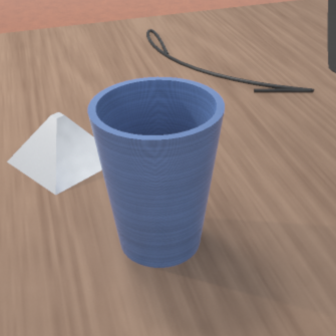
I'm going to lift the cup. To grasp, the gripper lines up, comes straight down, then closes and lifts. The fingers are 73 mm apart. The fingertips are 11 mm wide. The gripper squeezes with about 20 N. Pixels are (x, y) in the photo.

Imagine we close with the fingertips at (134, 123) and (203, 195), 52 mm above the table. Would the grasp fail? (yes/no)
no
